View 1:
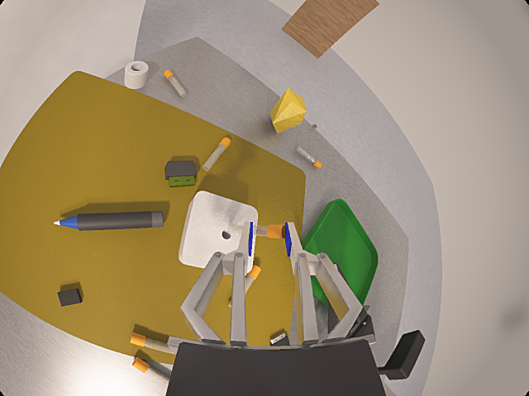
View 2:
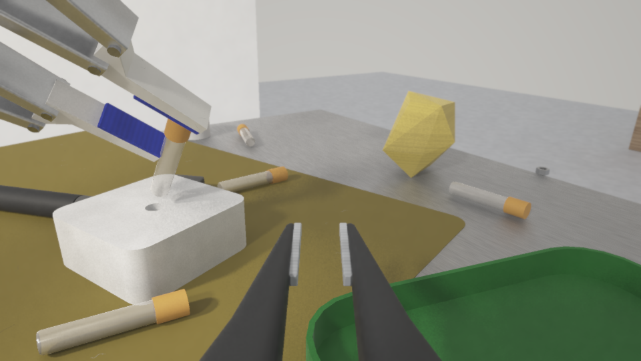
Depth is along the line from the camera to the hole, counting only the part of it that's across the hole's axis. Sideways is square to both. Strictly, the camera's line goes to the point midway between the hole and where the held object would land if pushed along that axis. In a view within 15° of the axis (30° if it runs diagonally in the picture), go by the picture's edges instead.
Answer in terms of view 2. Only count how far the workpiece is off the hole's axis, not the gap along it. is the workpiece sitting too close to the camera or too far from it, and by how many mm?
too far from the camera, 3 mm

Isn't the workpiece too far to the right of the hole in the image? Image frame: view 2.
Yes

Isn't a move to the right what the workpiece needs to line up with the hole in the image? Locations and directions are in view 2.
No

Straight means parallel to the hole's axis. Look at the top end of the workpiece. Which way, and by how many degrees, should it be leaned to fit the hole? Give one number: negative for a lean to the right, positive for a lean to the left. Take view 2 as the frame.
+15°

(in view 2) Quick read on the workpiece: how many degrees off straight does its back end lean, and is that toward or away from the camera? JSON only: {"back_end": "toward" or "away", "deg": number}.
{"back_end": "toward", "deg": 31}

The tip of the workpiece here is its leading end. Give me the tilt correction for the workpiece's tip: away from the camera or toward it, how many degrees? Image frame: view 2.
Toward the camera, 31°

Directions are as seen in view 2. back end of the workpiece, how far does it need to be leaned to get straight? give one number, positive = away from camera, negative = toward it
+31°
